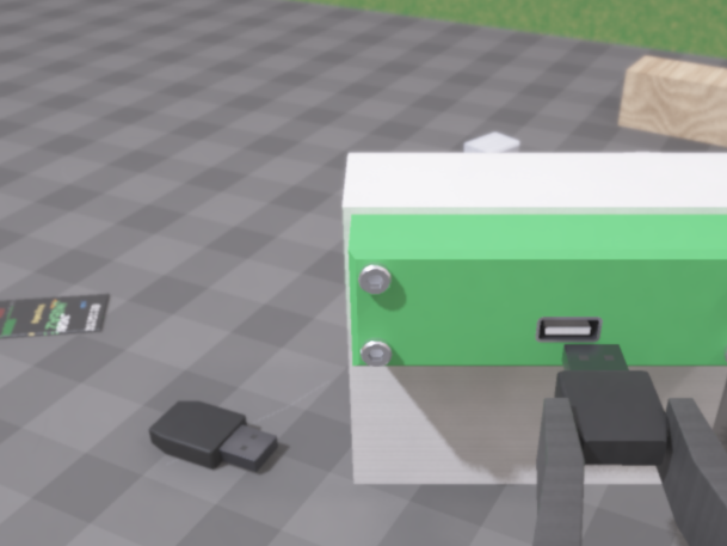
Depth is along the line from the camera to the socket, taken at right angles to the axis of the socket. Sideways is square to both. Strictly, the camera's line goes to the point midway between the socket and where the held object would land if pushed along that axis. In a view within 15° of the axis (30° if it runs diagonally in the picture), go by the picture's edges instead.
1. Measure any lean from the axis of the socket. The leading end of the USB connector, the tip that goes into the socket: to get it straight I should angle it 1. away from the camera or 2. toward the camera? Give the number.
2
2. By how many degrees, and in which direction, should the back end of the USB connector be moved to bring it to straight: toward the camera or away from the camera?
2°, away from the camera
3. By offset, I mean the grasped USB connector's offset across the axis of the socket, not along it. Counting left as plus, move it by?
3 mm
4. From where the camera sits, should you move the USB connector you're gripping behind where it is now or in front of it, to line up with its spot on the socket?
In front
